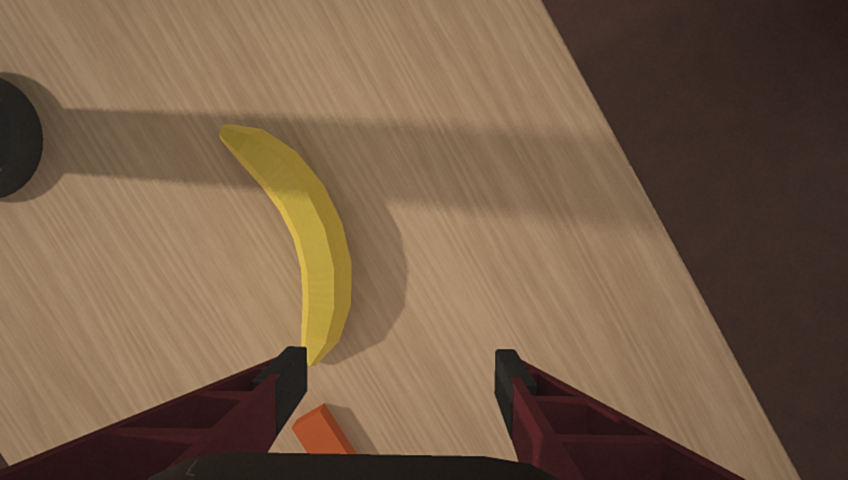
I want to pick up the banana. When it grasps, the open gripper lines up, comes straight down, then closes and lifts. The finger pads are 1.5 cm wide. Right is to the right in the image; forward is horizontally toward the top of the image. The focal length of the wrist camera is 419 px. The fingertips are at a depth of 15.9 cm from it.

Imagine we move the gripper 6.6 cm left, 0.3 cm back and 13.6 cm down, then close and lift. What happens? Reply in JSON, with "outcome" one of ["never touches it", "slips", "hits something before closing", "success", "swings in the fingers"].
{"outcome": "success"}

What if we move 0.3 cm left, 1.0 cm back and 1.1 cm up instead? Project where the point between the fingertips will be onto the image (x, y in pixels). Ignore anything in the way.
[390, 408]

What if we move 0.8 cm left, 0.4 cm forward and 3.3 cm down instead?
[389, 333]
